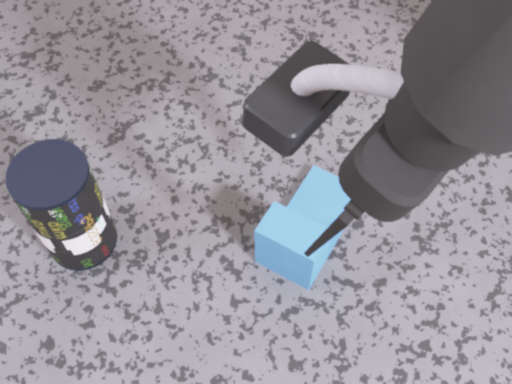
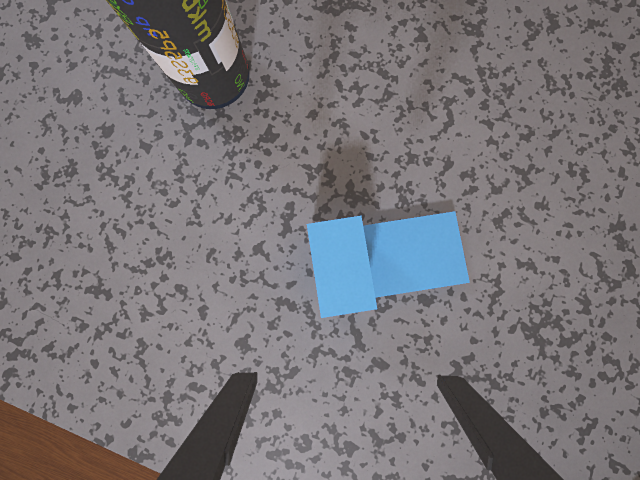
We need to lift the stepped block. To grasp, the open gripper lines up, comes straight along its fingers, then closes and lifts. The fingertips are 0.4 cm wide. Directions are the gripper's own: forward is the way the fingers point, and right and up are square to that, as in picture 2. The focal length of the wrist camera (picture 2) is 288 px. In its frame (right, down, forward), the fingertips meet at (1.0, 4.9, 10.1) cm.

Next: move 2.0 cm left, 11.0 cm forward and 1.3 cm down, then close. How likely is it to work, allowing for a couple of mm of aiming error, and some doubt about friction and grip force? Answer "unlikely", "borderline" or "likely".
unlikely

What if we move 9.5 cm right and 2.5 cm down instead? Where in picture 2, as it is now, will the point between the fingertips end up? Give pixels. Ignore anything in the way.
(606, 443)

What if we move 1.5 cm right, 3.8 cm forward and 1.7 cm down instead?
(368, 361)

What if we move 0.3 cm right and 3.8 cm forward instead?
(345, 328)
